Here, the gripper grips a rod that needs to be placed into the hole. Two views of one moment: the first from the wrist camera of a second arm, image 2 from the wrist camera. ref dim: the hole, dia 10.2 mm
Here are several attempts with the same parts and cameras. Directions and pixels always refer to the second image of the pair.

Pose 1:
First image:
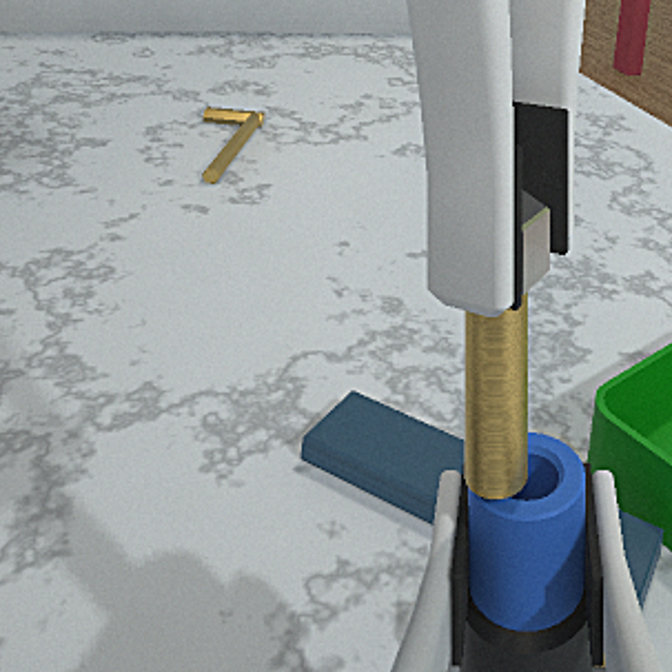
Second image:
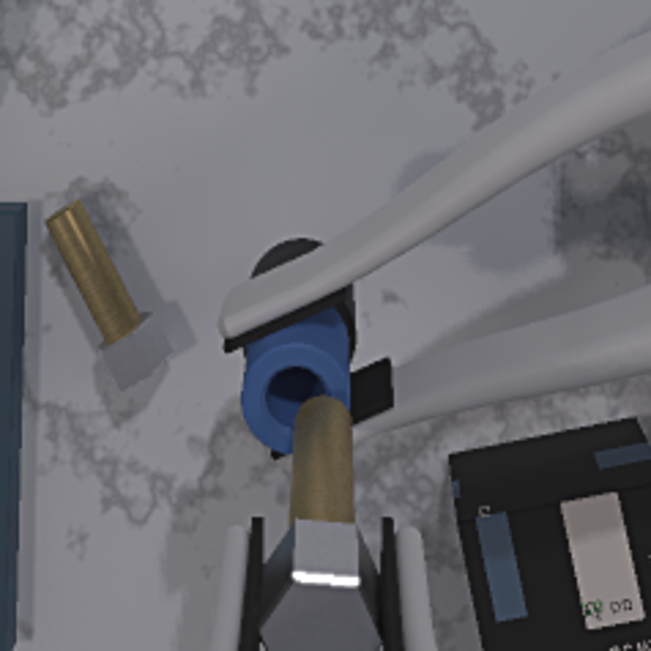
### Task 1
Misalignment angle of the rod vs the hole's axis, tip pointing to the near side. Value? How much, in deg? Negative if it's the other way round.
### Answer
0
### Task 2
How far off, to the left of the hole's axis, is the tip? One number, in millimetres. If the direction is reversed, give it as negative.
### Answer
-5
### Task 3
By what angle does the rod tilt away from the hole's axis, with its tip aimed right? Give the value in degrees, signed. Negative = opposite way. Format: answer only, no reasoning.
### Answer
0
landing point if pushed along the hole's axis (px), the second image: [322, 419]
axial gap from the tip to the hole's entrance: 1 mm

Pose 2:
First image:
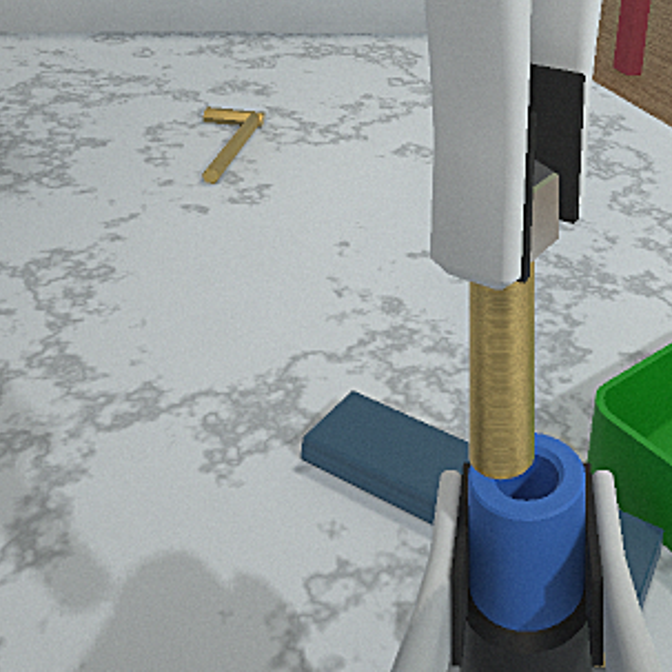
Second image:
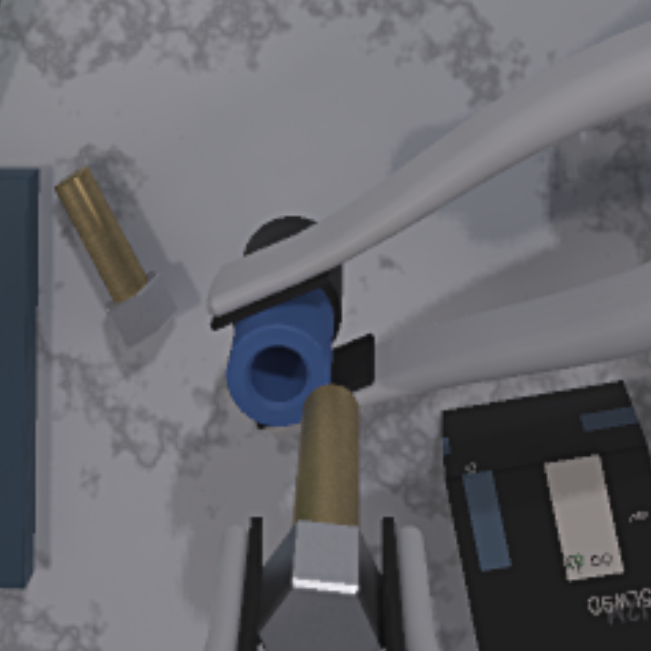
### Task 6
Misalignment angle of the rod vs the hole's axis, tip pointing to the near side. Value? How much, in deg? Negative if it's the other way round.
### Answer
0
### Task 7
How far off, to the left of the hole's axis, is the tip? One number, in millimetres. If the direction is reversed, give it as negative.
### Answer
-10
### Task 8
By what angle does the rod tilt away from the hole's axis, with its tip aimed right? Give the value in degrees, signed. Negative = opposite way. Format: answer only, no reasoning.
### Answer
0
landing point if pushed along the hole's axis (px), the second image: [332, 376]
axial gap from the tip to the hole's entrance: 9 mm

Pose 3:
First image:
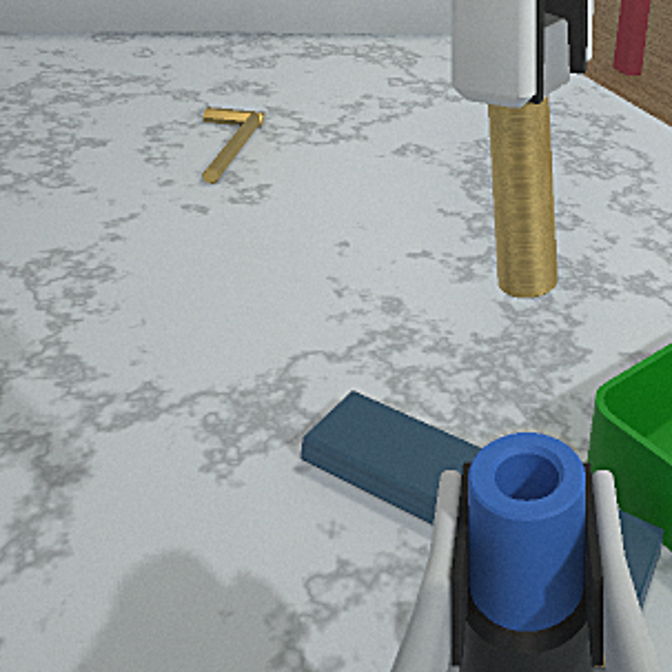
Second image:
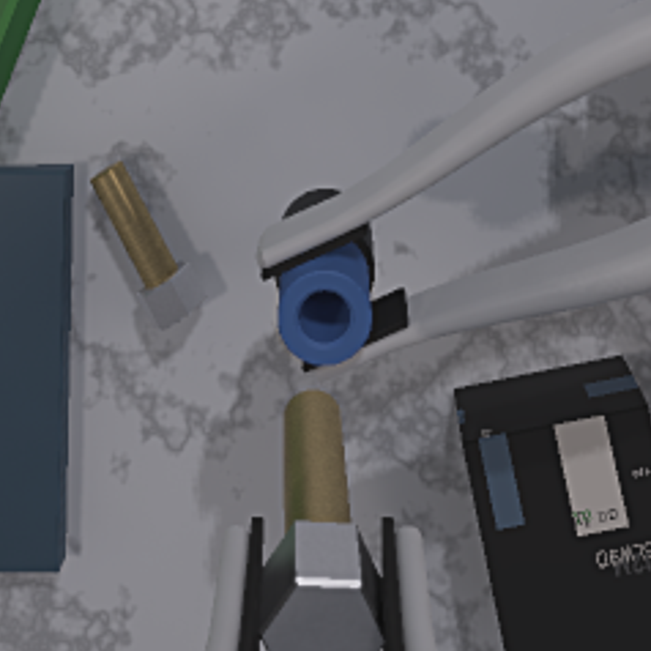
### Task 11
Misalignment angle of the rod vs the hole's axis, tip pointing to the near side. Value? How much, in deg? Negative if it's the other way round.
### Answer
2
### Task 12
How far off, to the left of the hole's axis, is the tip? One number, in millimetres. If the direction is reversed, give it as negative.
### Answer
2
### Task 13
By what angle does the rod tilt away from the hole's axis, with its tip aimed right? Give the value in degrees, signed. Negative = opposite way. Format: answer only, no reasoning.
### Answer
-3
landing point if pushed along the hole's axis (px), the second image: [314, 322]
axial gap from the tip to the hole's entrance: 29 mm
